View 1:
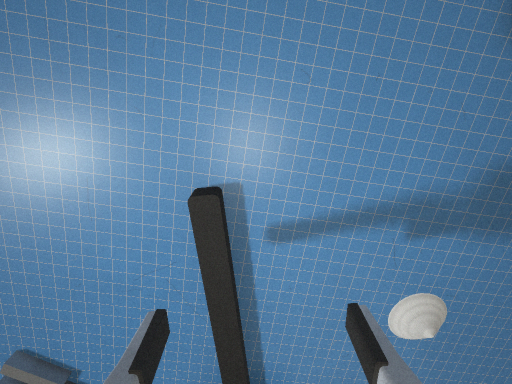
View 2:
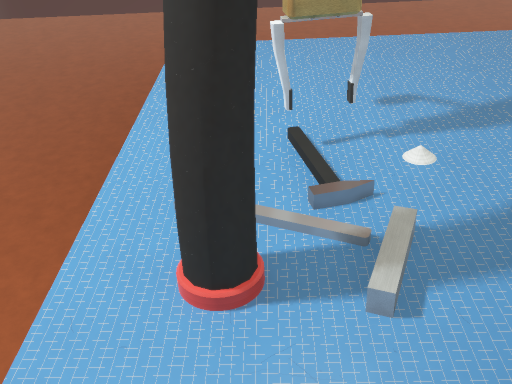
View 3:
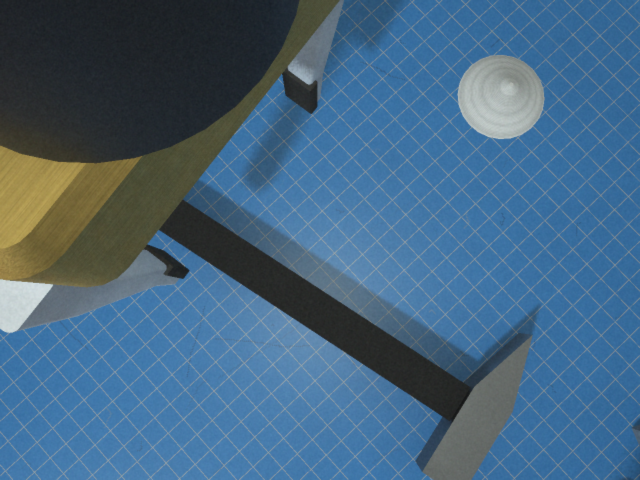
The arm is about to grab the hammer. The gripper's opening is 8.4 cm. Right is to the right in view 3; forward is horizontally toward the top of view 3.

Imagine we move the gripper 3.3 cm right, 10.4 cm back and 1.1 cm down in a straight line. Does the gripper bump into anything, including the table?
No
